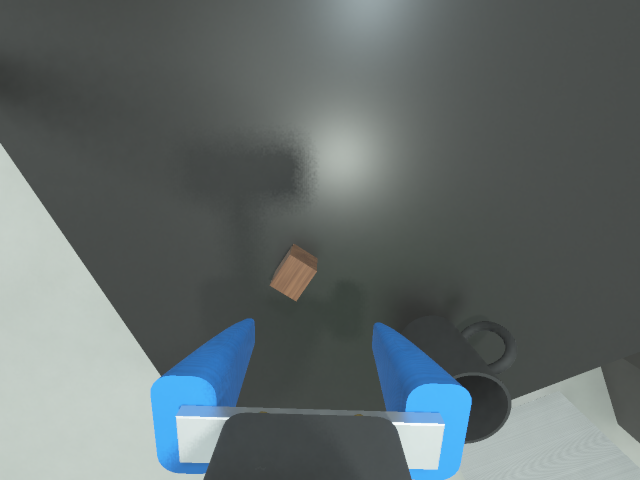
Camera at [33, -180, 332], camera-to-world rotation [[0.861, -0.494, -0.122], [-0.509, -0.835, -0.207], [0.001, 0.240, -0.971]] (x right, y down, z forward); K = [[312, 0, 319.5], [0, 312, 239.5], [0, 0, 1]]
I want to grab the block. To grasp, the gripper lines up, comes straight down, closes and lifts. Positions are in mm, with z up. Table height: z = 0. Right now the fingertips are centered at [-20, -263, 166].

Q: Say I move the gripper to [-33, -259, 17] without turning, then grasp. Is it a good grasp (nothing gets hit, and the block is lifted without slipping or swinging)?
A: Yes.

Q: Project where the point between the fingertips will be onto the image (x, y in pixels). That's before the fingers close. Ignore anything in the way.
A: [304, 261]

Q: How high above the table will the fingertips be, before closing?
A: 17 mm

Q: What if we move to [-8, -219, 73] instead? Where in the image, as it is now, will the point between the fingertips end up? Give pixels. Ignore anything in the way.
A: [301, 228]

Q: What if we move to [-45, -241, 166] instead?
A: [258, 324]

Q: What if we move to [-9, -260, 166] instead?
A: [327, 321]

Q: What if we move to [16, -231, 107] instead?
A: [335, 235]

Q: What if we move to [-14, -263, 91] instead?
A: [321, 282]

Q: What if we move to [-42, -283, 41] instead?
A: [307, 292]

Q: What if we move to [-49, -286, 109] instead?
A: [299, 334]
